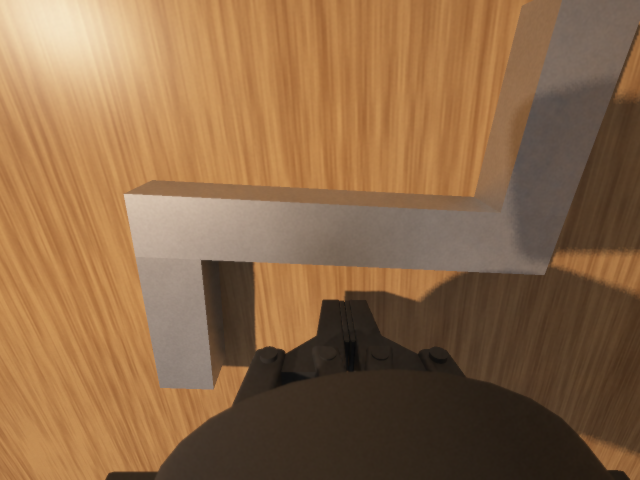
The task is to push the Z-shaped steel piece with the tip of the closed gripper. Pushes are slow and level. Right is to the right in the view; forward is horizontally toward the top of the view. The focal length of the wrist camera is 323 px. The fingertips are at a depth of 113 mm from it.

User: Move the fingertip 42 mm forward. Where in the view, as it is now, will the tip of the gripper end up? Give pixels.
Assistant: (348, 199)

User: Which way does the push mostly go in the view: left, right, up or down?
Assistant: up

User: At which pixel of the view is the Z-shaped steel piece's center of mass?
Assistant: (344, 226)

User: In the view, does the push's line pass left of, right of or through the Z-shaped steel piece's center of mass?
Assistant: Through it

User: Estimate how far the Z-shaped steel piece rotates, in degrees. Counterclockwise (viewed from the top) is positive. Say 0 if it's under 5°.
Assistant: 0

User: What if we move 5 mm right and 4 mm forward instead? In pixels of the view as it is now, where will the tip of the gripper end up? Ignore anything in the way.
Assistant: (358, 306)

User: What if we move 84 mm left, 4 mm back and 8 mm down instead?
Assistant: (117, 313)
